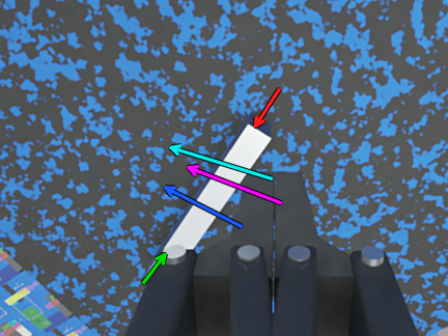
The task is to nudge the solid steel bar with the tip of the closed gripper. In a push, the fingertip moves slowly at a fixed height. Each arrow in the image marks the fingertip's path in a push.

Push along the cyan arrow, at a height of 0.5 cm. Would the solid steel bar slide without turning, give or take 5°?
No

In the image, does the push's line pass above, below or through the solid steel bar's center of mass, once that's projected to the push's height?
Above it

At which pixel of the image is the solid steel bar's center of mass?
[206, 203]

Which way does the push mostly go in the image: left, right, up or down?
left

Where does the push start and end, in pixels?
From [271, 178] to [171, 147]
